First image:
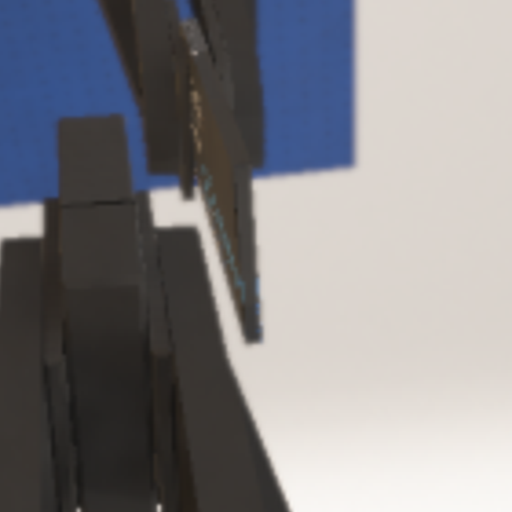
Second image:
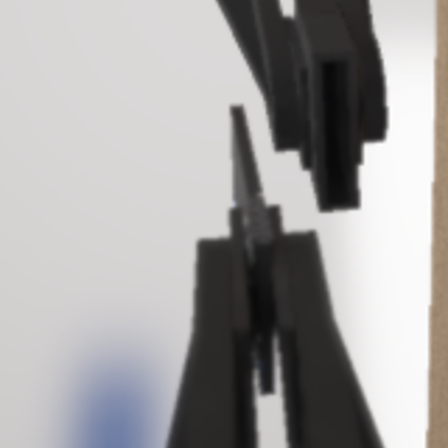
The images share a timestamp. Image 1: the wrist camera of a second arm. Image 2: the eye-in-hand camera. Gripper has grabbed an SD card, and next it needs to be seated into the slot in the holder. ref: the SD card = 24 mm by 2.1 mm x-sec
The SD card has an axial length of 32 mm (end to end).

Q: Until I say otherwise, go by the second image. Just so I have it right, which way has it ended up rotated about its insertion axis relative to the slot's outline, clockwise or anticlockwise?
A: Clockwise
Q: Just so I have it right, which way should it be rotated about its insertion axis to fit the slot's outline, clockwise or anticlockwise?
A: Anticlockwise
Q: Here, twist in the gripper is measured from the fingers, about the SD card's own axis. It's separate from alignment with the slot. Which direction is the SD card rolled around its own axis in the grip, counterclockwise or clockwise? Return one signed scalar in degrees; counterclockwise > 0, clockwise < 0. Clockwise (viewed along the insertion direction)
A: -3
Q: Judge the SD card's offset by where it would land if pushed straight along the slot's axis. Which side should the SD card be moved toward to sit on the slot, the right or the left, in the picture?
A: right
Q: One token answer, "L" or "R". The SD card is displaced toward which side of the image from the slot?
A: L
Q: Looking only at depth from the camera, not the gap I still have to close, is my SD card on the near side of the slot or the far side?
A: It's on the far side.
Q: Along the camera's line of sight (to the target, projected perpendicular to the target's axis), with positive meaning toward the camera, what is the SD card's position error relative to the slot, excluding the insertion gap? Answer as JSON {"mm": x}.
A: {"mm": -3}
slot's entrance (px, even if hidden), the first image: (99, 233)
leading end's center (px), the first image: (248, 258)
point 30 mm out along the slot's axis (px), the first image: (88, 82)
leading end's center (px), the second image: (238, 171)
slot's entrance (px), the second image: (337, 134)
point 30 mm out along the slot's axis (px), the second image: (377, 266)
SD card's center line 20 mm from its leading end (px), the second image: (254, 256)
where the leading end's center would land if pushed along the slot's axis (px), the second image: (238, 170)
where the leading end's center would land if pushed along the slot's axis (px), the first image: (248, 259)
